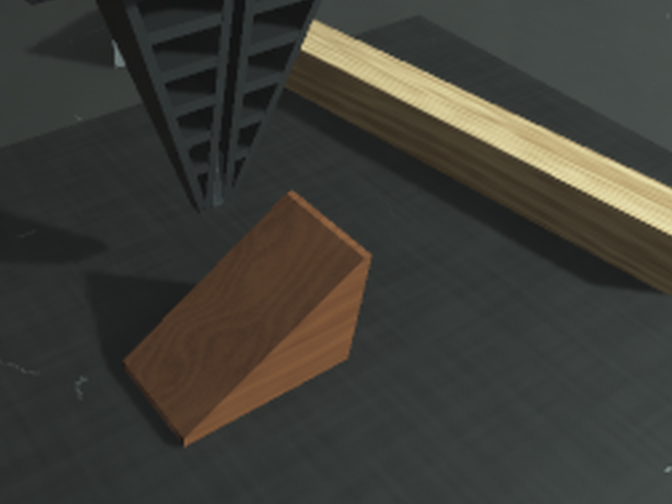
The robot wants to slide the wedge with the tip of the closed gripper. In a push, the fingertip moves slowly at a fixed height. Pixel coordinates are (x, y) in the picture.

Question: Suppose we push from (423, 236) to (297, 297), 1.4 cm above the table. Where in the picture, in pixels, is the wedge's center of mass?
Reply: (262, 319)

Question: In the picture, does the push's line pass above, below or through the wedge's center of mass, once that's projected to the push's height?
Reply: Through it

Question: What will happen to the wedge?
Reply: It slides along with almost no turn.
